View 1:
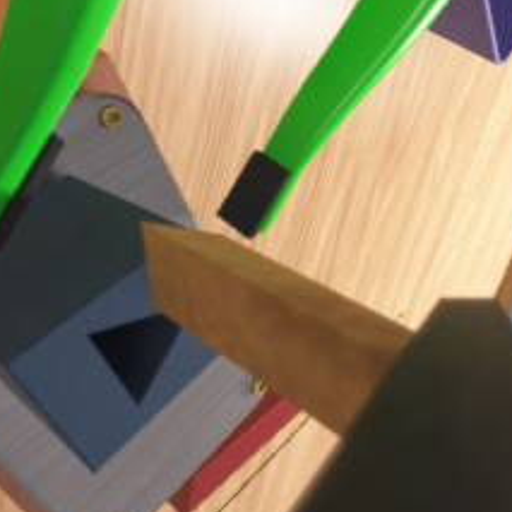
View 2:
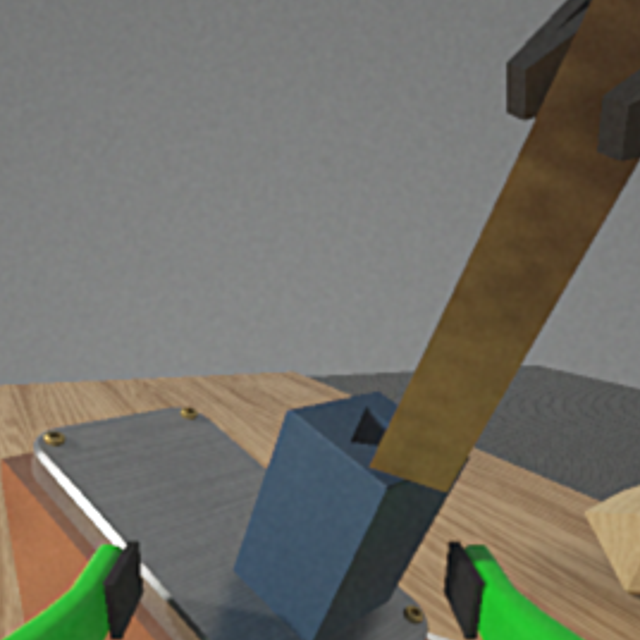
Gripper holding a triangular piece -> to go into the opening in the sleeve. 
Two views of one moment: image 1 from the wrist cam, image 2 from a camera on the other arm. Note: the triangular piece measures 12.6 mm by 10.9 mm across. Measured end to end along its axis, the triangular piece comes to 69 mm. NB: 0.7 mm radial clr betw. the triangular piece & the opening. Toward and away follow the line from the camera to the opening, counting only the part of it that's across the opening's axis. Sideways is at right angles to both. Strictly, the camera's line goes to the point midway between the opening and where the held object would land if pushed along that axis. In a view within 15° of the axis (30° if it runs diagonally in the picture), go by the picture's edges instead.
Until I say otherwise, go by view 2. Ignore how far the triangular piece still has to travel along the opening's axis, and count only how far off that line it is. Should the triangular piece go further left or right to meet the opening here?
left
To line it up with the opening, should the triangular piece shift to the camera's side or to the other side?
the other side
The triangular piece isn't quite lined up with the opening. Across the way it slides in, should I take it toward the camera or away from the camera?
away
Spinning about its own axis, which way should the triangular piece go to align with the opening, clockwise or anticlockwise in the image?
It should go anticlockwise.
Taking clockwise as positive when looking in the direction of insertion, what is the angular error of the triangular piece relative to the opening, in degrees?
18°
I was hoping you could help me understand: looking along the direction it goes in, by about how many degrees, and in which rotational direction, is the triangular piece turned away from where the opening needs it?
18° clockwise
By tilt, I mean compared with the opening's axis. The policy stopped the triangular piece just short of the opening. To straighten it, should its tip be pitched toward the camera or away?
Its tip should be pitched away from the camera.
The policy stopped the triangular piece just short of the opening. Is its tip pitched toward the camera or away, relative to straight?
Its tip is pitched toward the camera.
